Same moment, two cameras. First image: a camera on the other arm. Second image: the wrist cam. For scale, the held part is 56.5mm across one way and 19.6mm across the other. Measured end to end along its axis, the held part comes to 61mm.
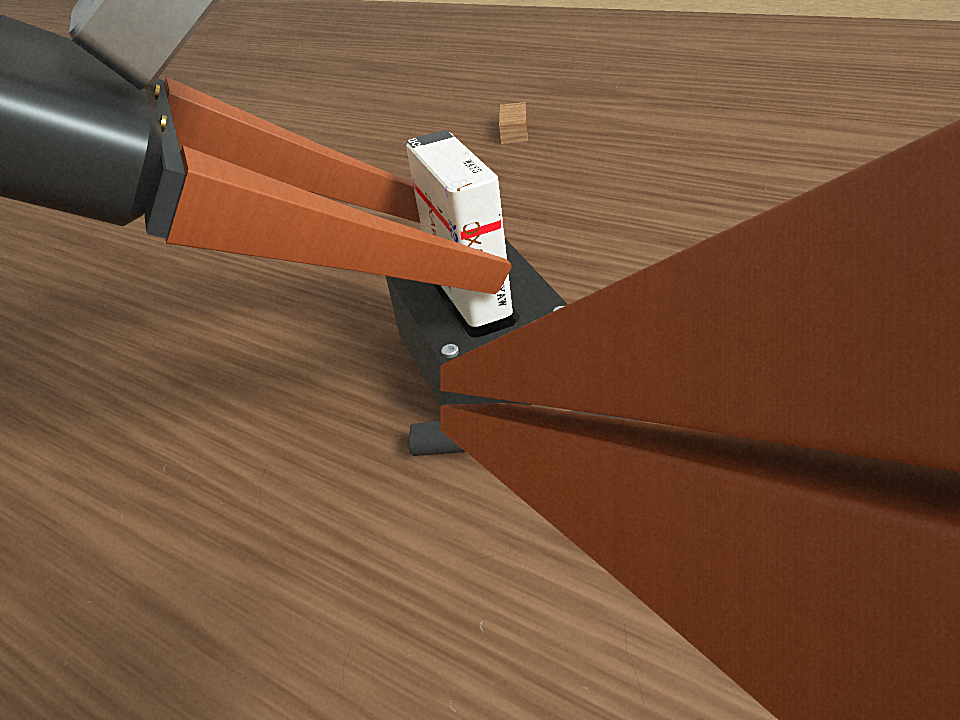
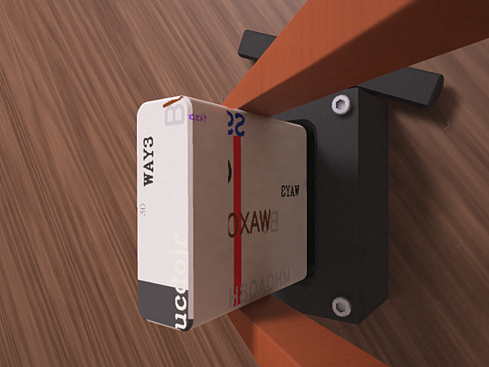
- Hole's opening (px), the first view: (469, 294)
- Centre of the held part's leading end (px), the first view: (468, 290)
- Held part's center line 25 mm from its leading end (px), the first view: (461, 240)
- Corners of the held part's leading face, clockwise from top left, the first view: (429, 267), (464, 256), (512, 315), (473, 328)
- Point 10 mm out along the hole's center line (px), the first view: (466, 275)
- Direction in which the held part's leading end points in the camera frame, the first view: [0.12, 0.77, 0.62]
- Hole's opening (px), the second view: (287, 202)
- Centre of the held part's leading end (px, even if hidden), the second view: (283, 202)
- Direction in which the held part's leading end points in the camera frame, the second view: [0.58, -0.01, 0.81]
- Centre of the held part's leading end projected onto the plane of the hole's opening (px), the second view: (287, 202)
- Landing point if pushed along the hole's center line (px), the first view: (469, 294)
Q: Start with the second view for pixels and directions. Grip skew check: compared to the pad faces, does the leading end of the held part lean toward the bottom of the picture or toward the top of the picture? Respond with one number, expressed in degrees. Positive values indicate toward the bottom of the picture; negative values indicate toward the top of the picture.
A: 0
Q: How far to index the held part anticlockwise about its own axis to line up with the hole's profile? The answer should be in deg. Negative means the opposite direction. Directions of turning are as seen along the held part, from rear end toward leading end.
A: 0
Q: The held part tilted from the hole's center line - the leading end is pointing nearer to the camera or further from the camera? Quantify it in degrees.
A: 0°
